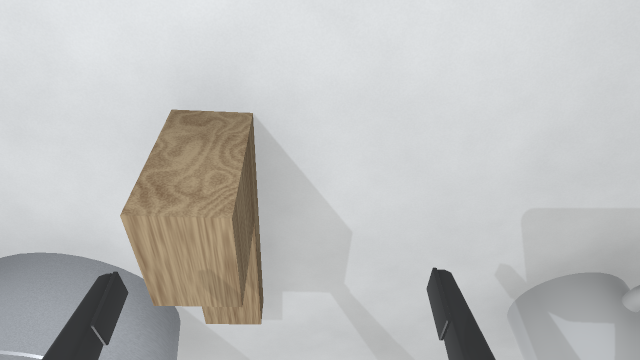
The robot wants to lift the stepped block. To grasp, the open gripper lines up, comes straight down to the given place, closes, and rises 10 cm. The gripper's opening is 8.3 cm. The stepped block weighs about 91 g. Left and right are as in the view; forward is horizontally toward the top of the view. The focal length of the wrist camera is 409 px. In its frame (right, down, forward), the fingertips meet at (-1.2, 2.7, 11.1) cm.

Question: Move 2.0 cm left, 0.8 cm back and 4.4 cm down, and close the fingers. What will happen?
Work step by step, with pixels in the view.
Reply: Open fingertips: (118, 195) and (346, 193)
Their height above the table: 3.8 cm
Way in: clear.
The fingers overlap it by 2.3 cm from their tips.
Width at the pads: 3.4 cm
Once gripped, the pads press on it about 10° from head-on.
Weight: about 91 g
Center of mass: (215, 230), 3.7 cm horizontally from the middle of where it's gripped
The pads can hold that.
Answer: It's held firmly, and lifts cleanly.

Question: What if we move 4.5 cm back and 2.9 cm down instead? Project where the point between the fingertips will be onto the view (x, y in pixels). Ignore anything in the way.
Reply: (289, 284)

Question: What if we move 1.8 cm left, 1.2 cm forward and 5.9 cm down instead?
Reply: (234, 124)

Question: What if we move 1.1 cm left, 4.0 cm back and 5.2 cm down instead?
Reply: (266, 233)

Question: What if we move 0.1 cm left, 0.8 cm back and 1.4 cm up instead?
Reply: (272, 343)
